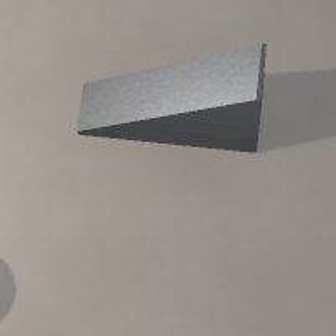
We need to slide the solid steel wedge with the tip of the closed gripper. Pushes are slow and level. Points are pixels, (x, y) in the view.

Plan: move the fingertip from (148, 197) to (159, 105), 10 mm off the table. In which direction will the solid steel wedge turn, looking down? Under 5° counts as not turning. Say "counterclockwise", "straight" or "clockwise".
clockwise
